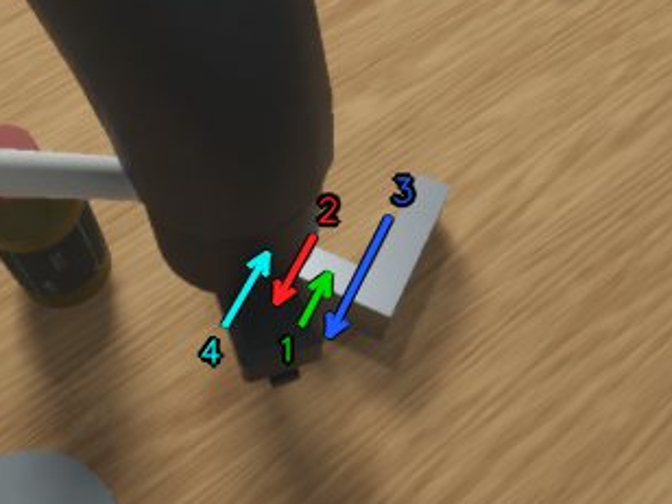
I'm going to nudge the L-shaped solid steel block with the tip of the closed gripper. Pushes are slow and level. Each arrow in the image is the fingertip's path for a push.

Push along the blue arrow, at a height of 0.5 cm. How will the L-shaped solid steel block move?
It slides along with almost no turn.
